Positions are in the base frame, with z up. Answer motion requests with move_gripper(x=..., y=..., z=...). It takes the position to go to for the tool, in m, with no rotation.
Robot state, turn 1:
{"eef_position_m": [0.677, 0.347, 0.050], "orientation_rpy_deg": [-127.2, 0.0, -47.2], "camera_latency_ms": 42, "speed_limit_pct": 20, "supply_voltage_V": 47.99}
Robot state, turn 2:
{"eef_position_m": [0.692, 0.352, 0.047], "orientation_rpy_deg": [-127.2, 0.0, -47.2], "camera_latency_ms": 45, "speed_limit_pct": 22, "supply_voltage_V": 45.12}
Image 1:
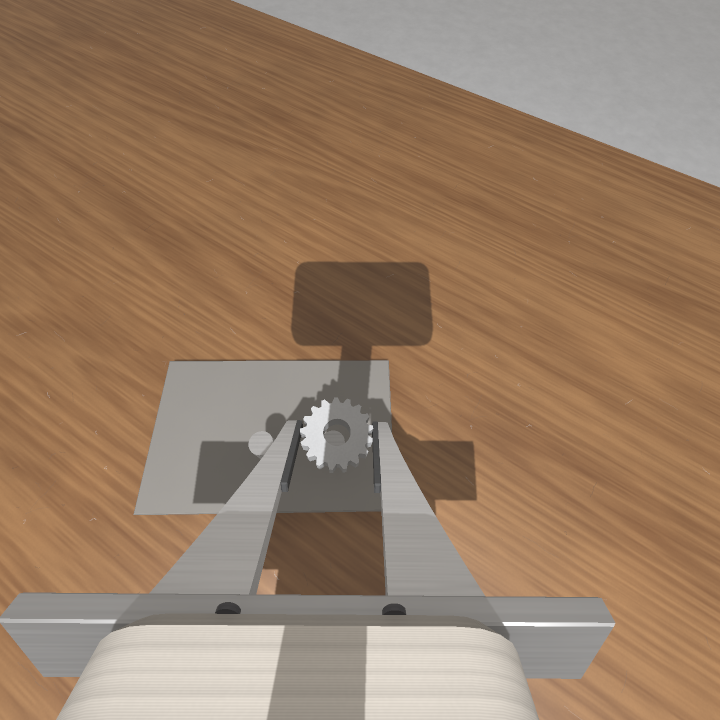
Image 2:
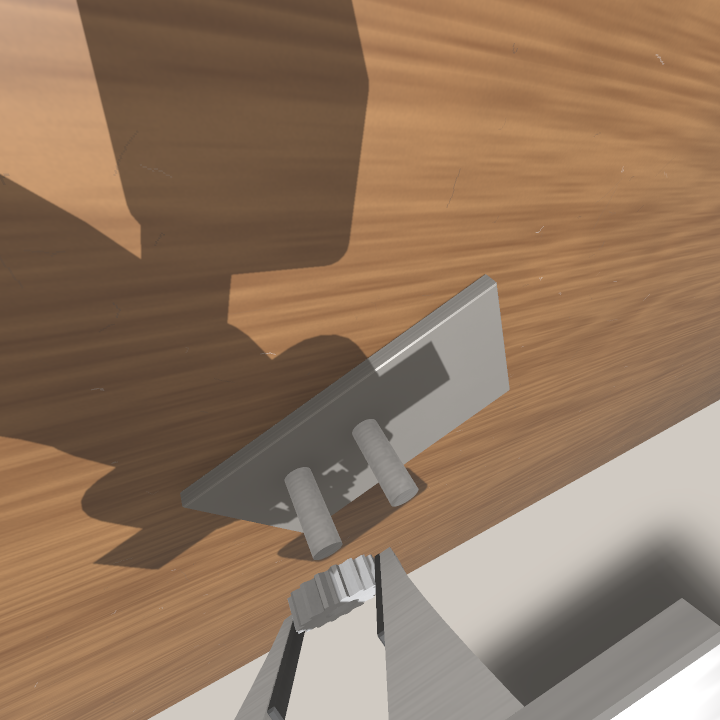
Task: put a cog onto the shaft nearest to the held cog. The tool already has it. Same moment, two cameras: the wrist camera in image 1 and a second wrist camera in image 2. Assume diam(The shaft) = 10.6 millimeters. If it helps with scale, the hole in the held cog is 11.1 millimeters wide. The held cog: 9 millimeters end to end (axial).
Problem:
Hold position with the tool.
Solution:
move_gripper(x=0.692, y=0.352, z=0.047)
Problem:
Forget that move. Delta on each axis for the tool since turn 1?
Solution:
[0.015, 0.005, -0.003]
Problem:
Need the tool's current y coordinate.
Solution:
0.352
